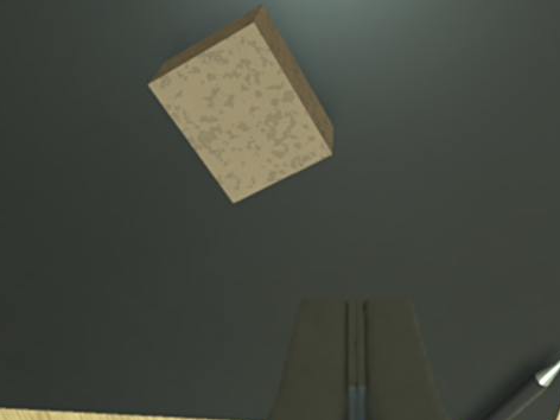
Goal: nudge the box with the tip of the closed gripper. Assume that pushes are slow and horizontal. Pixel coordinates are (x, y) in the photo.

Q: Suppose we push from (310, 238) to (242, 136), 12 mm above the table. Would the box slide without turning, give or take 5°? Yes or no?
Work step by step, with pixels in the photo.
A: In the photo, it goes mostly up.
The center of mass is at (247, 107).
The push's line passes left of the center of mass.
Pushing up, left of the center of mass, turns it clockwise.
Answer: No
